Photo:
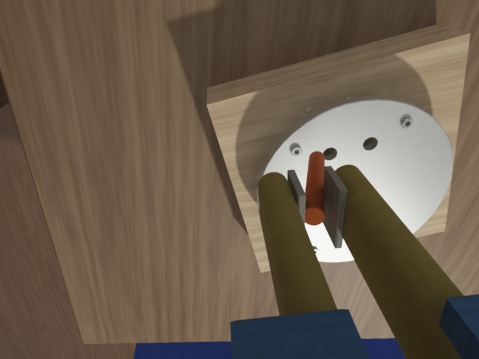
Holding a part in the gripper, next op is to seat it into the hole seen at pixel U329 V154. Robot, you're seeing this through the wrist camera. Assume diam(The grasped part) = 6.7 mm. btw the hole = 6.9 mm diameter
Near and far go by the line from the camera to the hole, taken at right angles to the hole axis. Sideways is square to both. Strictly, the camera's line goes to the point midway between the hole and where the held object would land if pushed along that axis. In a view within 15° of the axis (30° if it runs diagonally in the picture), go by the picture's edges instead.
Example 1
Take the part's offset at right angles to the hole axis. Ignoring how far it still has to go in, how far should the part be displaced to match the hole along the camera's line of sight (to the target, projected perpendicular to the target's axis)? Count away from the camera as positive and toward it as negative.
+9 mm

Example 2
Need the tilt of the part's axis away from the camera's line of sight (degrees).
23

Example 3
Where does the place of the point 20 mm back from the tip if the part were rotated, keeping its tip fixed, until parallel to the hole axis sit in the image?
(331, 184)

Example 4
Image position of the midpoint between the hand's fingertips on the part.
(308, 195)

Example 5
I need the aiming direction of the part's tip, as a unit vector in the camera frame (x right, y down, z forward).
[0.23, -0.45, 0.86]

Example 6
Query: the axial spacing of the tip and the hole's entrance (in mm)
11

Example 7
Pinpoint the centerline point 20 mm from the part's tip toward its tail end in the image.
(315, 179)

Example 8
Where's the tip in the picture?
(316, 158)

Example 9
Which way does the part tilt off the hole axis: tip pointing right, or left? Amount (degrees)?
11 degrees right

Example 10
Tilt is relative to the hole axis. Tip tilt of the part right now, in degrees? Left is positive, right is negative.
-11°

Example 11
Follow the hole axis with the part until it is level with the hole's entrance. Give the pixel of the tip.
(310, 146)

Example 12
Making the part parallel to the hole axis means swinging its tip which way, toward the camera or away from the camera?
Toward

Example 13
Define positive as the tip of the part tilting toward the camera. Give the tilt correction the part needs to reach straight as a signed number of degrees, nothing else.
14
